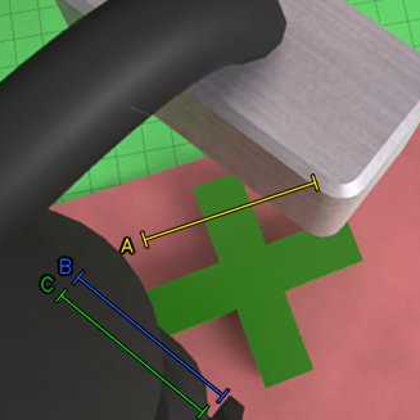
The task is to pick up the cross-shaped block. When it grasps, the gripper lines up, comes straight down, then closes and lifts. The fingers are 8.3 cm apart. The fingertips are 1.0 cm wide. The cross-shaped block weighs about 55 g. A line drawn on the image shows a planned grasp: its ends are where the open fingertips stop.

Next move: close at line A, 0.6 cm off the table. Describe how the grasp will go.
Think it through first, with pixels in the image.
Open fingertips: (144, 239) and (315, 182)
Way in: clear.
The fingers overlap it by 1.0 cm from their tips.
Width at the pads: 2.1 cm
Once gripped, the pads press on it head-on.
Weight: about 55 g
Center of mass: (253, 277), 3.3 cm horizontally from the middle of where it's gripped
The pads can hold that.
Answer: It's held firmly, and lifts cleanly.
